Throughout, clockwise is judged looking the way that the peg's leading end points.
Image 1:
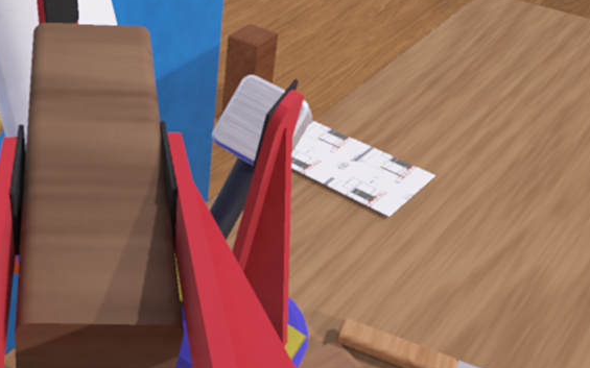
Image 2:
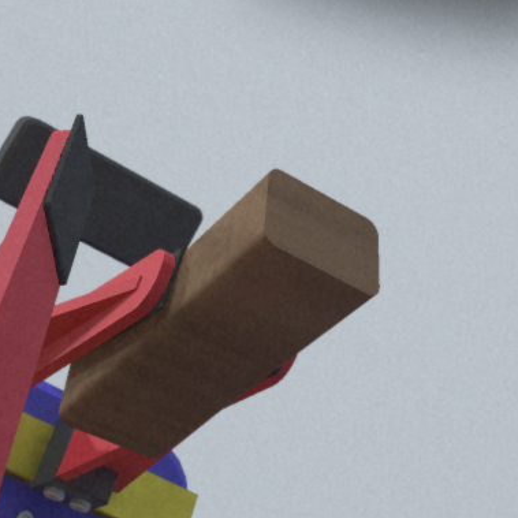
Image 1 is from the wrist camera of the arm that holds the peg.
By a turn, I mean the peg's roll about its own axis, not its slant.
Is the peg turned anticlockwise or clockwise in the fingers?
clockwise
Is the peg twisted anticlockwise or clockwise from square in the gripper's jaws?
clockwise
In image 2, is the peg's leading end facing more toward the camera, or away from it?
toward
